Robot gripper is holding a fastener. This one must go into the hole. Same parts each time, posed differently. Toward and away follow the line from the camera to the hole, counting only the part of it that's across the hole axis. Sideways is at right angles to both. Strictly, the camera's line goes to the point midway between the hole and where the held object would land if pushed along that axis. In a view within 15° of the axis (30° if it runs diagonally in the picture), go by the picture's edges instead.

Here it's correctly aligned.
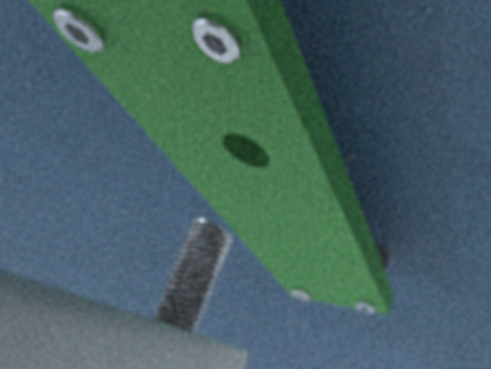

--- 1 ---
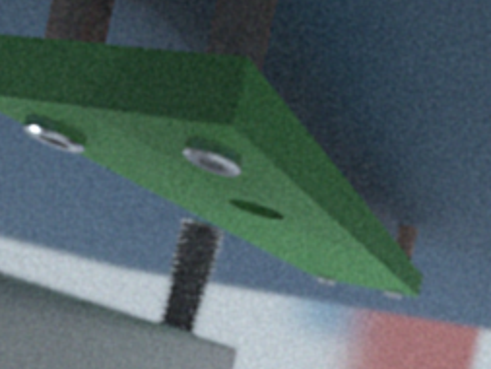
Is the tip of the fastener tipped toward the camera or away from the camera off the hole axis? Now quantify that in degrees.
away, 2°
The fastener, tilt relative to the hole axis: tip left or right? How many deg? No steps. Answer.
right, 2°
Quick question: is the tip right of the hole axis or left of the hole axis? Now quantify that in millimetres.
left, 6.3 mm
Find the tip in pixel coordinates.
(203, 225)

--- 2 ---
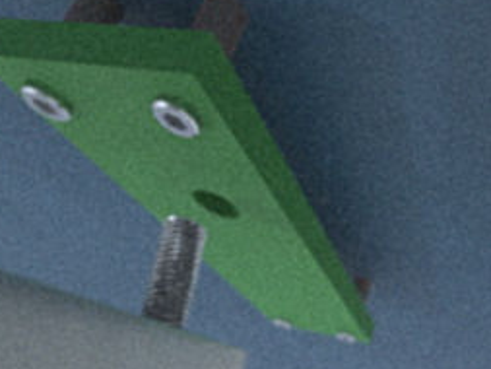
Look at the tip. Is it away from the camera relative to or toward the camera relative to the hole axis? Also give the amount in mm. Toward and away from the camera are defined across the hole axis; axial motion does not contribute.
toward, 2.3 mm
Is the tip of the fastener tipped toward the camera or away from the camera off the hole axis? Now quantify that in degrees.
away, 6°
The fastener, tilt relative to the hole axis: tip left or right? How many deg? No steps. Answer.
left, 8°
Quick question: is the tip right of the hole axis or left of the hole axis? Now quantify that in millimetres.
left, 2.7 mm
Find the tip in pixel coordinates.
(186, 225)

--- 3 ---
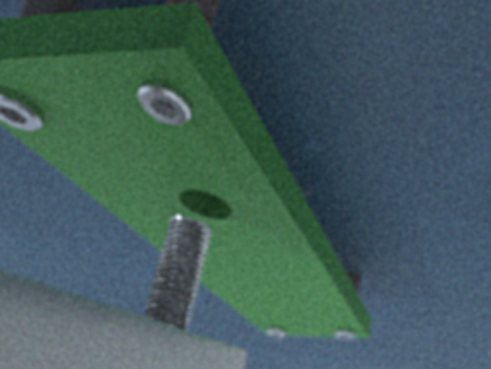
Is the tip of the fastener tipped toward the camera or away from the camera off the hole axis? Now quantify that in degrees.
toward, 2°
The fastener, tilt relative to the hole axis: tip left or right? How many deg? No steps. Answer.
right, 1°
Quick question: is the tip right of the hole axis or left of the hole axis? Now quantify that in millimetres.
left, 1.3 mm
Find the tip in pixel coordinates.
(191, 225)
